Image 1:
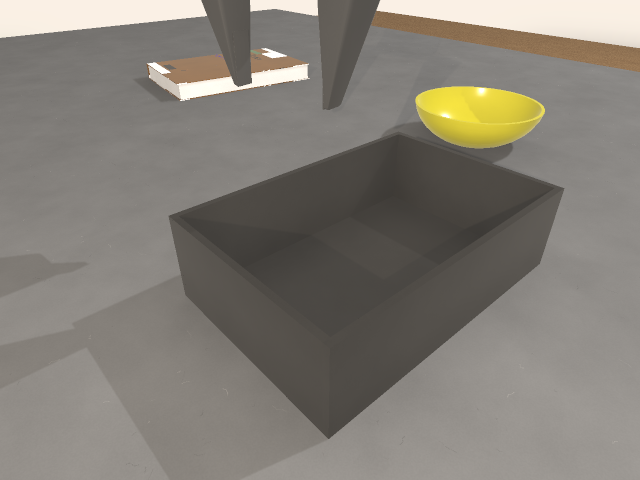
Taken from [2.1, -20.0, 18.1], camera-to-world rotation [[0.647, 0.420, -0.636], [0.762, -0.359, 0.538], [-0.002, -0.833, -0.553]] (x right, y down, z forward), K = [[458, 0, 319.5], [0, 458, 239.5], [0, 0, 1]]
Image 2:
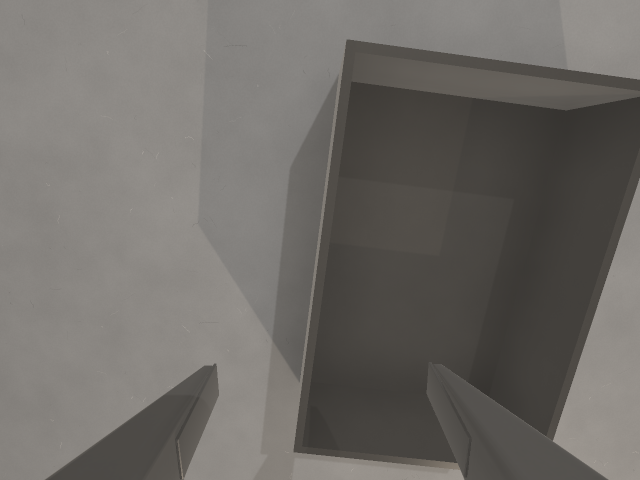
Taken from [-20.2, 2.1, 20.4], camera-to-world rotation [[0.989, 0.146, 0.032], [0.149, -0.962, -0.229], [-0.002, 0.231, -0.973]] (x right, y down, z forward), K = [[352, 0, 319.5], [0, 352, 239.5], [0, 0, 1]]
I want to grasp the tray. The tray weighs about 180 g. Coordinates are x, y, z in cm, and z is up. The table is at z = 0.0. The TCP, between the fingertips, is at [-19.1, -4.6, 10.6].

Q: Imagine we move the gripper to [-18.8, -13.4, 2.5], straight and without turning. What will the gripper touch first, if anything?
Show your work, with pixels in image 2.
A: Path of the gripper's tip: [322, 378] to [305, 423]
Height above the table: 10.6 cm to 2.5 cm
After 9.8 cm, a finger hits the tray at [374, 454].
Answer: The tray

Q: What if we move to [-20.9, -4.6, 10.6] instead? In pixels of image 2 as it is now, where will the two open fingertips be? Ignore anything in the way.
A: [161, 371] and [371, 370]

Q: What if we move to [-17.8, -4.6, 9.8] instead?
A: [263, 369] and [458, 368]
